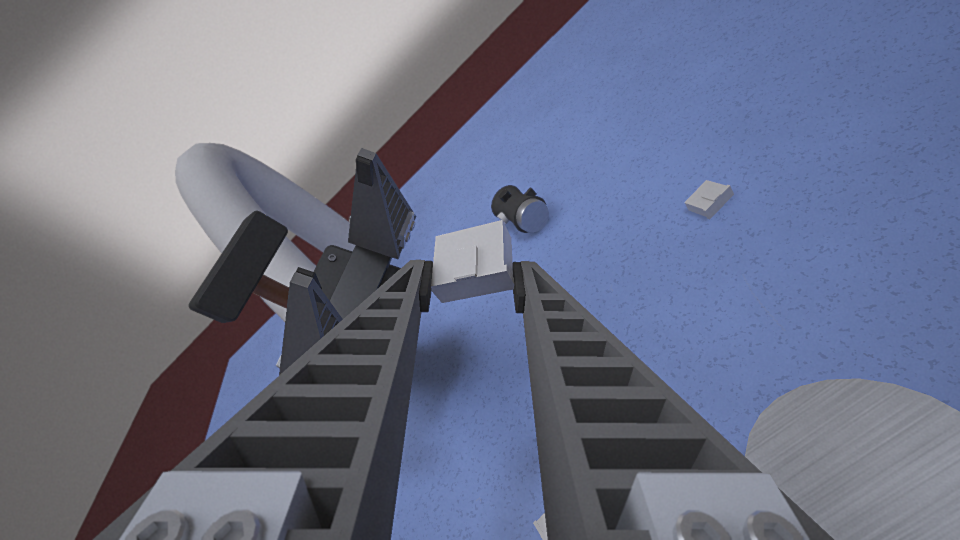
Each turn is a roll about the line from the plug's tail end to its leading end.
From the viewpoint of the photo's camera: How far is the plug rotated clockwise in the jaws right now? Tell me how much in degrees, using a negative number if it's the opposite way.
-21.9

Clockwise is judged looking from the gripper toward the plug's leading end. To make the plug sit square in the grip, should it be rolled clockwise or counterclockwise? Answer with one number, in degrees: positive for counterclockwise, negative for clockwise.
-21.9
